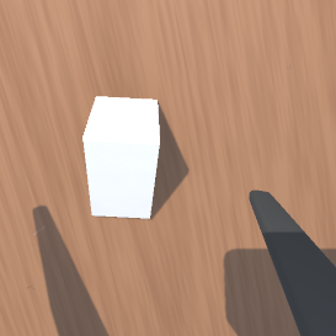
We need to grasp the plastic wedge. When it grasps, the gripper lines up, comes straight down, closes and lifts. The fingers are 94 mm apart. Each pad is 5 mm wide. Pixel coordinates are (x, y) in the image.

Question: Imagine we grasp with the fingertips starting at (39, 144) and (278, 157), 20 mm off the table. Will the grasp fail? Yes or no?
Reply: No
